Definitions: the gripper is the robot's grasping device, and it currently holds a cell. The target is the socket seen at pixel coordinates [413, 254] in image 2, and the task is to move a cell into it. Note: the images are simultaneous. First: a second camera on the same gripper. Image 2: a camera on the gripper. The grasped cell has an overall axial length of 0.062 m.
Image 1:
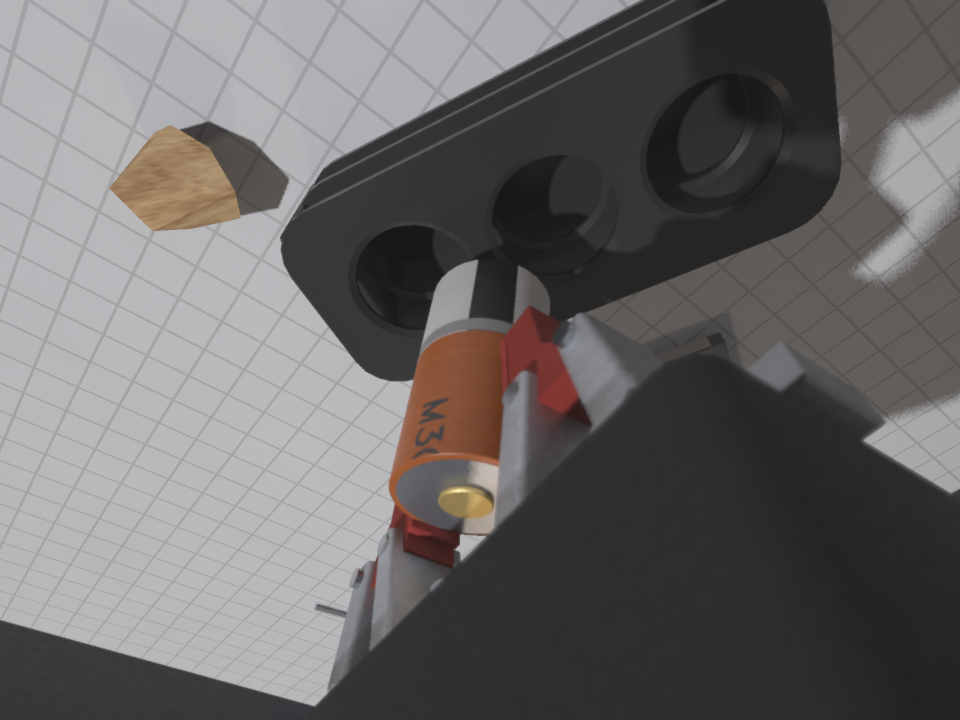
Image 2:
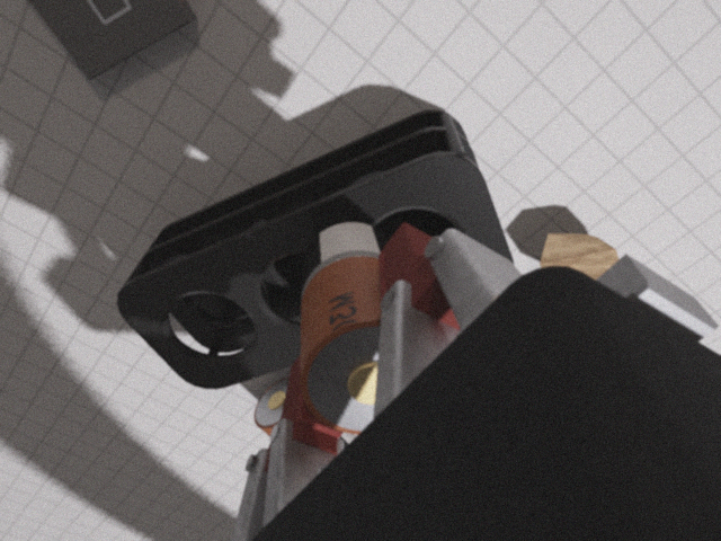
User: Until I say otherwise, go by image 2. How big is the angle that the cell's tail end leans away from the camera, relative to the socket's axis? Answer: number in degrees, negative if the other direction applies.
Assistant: -9
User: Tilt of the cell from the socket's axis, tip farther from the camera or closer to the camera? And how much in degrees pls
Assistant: 9° farther
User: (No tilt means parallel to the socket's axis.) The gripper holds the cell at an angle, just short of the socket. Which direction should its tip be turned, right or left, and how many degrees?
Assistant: Right, 7 degrees
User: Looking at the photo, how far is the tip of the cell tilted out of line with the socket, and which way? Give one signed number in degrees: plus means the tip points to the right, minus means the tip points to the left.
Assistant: -7°
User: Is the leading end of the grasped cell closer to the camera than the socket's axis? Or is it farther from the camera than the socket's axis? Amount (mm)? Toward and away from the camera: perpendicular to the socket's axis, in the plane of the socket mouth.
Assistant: 3 mm closer
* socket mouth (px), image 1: (415, 283)
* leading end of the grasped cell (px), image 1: (491, 306)
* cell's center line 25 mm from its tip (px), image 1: (483, 371)
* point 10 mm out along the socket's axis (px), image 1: (412, 301)
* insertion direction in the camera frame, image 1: [-0.02, -0.60, 0.80]
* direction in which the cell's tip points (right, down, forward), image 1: [0.10, -0.72, 0.68]
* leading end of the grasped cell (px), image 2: (350, 267)
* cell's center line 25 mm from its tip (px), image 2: (357, 304)
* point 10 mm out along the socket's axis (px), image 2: (415, 270)
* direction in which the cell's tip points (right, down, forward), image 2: [-0.10, -0.43, 0.90]
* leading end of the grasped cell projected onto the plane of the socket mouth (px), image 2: (352, 250)
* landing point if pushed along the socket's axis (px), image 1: (490, 287)
